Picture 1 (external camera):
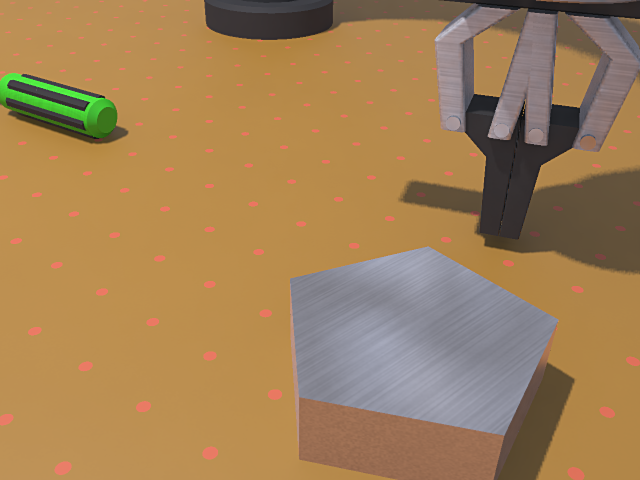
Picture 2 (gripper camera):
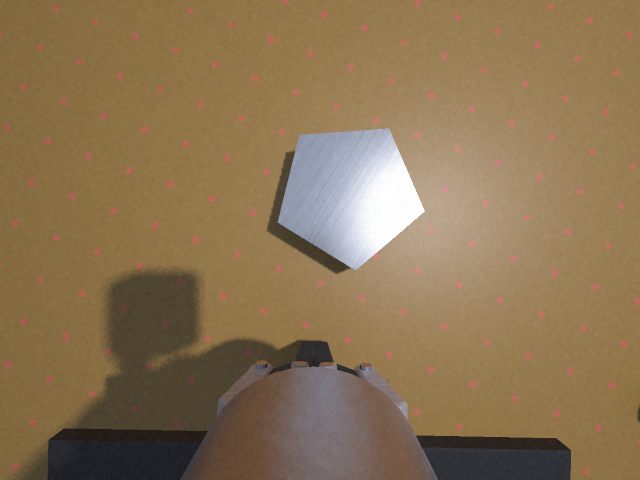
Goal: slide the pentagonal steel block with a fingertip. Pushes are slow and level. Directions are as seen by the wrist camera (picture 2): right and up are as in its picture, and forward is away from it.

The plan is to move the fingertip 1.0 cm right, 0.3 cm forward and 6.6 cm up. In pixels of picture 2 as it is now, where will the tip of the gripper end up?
(332, 230)

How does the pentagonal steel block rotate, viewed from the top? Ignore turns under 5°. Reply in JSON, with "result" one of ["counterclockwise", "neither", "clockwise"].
{"result": "neither"}
